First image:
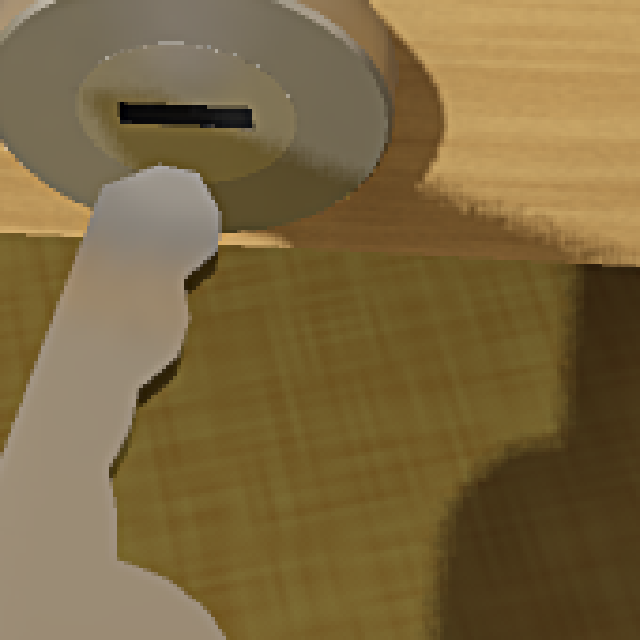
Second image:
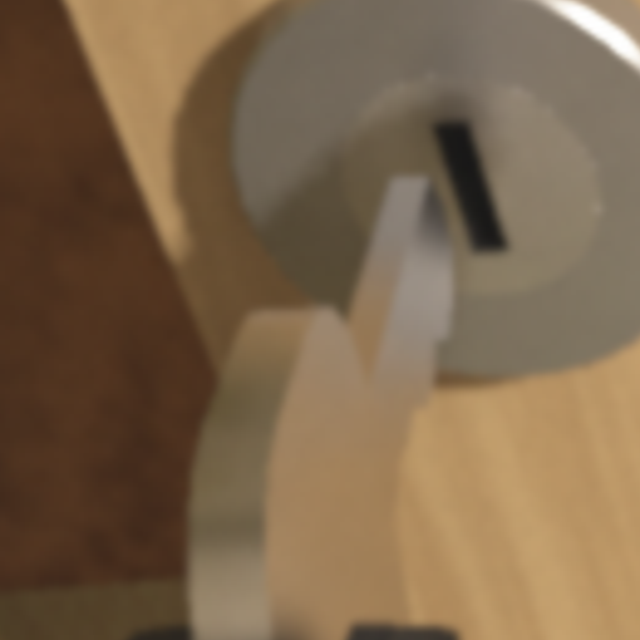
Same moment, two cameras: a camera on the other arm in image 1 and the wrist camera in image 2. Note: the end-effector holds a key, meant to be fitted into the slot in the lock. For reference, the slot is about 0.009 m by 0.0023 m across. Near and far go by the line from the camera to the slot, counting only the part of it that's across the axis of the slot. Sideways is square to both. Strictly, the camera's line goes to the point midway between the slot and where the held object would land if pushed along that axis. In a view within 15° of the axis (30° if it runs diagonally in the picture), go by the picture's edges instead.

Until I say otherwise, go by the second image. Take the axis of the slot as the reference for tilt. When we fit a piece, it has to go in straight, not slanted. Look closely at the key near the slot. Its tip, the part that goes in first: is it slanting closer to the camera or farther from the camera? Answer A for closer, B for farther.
B

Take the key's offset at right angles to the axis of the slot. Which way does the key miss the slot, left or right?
left

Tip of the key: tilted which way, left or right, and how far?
2° to the left

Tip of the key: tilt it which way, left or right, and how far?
2° to the right

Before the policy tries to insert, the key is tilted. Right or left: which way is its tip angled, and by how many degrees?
Left, 2 degrees

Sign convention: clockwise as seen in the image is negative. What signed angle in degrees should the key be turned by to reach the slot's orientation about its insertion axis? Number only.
5

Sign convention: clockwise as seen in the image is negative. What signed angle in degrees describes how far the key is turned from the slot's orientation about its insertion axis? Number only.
-5
